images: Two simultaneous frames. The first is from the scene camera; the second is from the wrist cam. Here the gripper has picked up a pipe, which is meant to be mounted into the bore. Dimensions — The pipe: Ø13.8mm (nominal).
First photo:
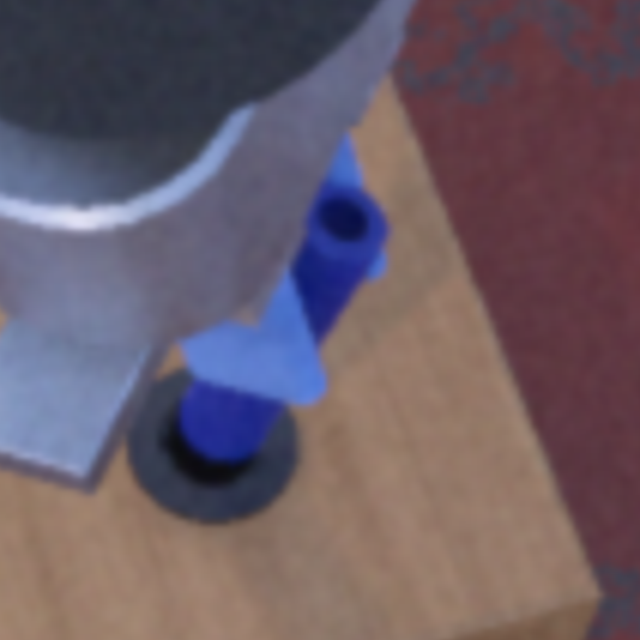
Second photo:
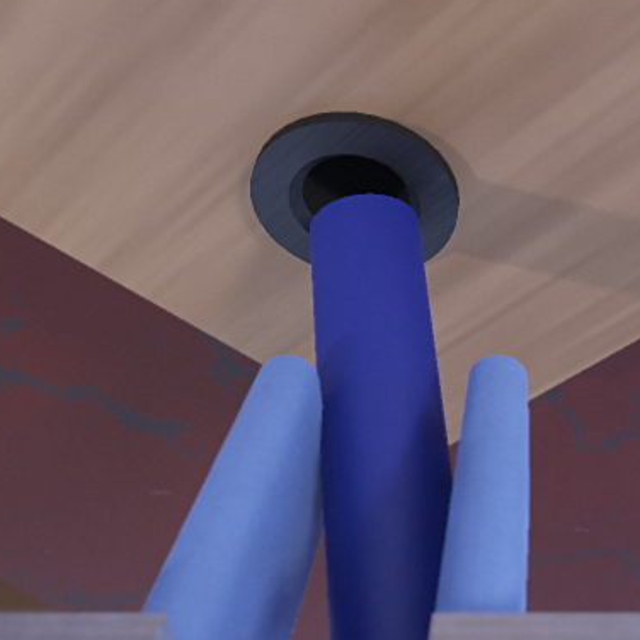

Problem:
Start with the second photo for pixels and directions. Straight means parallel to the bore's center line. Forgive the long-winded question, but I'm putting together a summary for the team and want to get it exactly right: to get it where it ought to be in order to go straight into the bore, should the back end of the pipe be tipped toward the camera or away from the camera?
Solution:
Toward
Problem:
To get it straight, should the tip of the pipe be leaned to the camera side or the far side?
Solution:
Lean it 7° to the far side.
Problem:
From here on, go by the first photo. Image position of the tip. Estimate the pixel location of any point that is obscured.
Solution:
(222, 421)
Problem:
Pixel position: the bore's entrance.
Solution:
(212, 440)
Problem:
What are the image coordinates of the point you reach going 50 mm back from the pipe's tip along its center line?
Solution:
(330, 241)
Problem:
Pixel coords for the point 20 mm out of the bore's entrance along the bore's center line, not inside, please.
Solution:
(220, 381)
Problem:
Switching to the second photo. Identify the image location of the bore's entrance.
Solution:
(354, 205)
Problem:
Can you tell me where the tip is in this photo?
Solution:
(364, 228)
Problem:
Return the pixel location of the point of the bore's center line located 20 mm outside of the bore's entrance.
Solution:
(328, 320)
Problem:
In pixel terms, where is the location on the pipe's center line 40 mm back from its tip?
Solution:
(392, 535)
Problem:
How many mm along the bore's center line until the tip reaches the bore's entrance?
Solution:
3.8 mm
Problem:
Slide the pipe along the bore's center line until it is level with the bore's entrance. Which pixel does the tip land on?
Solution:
(369, 208)
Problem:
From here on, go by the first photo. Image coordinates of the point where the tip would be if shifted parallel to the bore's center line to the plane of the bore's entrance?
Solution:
(220, 432)
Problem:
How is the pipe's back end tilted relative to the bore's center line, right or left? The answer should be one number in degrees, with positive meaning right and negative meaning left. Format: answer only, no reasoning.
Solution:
+13
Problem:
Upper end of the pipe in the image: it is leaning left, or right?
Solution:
right
